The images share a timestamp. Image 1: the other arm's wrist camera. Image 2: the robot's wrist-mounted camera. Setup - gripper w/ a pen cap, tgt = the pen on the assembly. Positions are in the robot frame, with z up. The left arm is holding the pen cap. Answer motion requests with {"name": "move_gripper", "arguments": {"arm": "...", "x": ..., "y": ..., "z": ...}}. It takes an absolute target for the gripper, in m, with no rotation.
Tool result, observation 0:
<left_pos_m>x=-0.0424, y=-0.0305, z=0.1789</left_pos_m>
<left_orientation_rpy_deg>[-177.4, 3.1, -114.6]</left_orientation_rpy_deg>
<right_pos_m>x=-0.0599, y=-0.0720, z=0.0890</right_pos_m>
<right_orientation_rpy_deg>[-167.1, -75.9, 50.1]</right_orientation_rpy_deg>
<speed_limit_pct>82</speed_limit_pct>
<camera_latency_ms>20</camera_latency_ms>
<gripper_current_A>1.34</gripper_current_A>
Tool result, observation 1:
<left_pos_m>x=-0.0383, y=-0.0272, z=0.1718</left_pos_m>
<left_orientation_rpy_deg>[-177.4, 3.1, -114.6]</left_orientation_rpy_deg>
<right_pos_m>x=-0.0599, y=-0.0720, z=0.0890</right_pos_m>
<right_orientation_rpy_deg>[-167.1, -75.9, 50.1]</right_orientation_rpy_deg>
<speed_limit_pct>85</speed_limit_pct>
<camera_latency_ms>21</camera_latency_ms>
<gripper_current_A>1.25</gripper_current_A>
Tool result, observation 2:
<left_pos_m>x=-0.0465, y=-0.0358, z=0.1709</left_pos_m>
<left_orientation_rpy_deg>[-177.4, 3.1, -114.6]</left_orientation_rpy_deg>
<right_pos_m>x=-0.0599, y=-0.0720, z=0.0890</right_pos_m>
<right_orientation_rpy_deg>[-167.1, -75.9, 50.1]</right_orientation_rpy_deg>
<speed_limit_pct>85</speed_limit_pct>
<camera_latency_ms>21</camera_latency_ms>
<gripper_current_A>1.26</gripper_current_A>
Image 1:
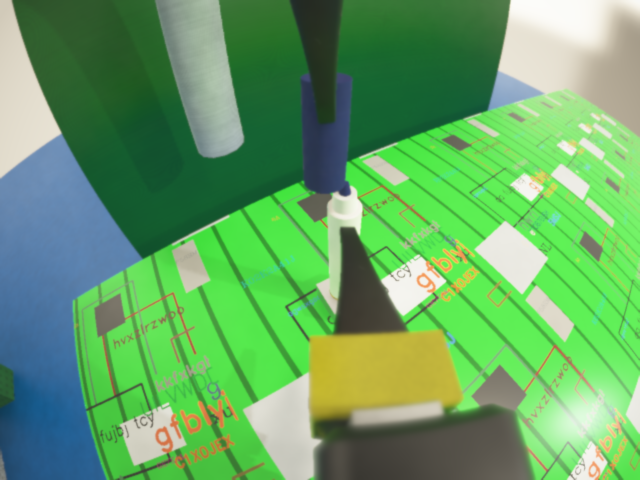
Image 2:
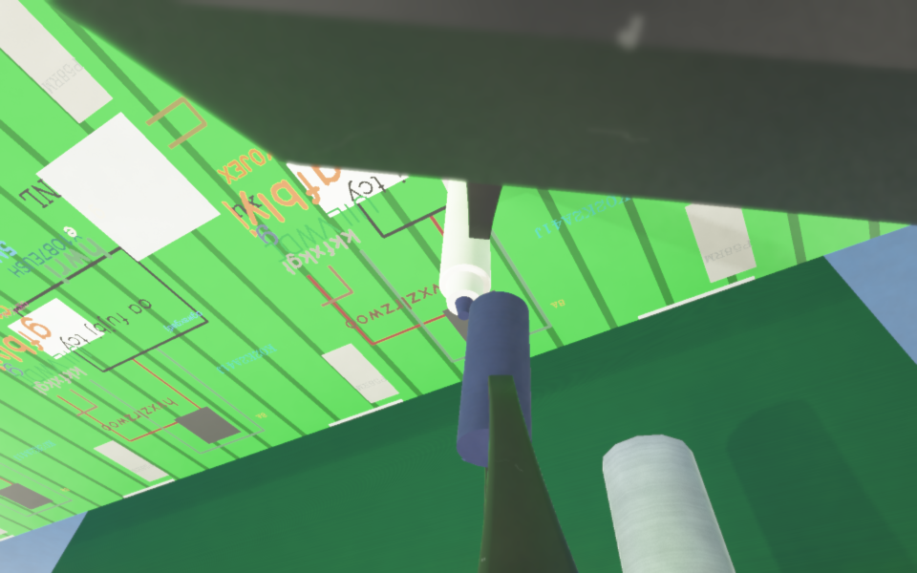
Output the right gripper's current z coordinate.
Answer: 0.0890 m
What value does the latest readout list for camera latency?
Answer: 21 ms
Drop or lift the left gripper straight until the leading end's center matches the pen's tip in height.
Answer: {"name": "move_gripper", "arguments": {"arm": "left", "x": -0.0465, "y": -0.0358, "z": 0.1596}}
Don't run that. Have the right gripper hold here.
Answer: {"name": "move_gripper", "arguments": {"arm": "right", "x": -0.0599, "y": -0.0720, "z": 0.0890}}
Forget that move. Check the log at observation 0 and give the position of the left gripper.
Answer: x=-0.0424, y=-0.0305, z=0.1789
